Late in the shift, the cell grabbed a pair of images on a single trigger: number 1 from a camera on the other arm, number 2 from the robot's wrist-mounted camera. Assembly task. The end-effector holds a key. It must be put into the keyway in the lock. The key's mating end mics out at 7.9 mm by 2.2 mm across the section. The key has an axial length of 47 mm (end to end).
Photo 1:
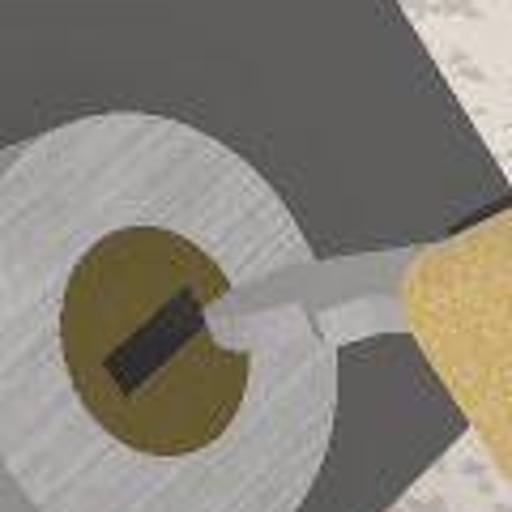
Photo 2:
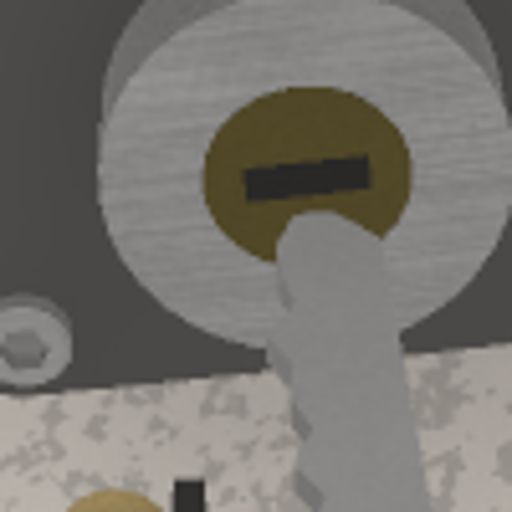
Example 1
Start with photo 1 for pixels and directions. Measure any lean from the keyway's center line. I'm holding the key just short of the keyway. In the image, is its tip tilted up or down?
Up
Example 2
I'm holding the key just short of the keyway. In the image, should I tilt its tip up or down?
Down
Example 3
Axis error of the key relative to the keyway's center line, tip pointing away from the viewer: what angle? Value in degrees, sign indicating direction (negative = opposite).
-5
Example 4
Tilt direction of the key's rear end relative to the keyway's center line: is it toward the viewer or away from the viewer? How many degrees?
away, 5°
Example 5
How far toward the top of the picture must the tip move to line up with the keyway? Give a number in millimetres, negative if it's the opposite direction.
-0.2
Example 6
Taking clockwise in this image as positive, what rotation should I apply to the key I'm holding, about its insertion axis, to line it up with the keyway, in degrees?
-5°
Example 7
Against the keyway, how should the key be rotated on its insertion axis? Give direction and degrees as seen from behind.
Anticlockwise 5°
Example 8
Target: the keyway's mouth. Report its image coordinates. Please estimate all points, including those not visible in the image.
[156, 341]
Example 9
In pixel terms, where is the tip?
[221, 318]
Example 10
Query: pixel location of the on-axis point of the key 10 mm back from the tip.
[344, 301]
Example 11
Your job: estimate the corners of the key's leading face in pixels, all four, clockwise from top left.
[201, 311], [225, 291], [241, 325], [216, 345]
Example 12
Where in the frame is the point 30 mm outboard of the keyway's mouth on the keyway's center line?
[487, 241]
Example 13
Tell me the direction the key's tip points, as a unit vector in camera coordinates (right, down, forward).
[-0.71, 0.07, 0.70]
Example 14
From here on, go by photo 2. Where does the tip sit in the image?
[313, 226]
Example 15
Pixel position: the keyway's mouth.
[307, 178]
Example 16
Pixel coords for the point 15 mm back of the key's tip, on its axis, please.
[338, 383]
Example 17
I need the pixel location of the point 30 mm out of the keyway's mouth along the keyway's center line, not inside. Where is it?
[328, 448]
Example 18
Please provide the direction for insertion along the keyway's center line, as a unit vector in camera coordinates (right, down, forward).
[-0.01, -0.43, 0.90]
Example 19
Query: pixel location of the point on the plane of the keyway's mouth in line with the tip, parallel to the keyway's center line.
[309, 176]
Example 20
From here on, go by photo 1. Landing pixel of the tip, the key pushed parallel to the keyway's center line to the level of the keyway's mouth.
[156, 338]
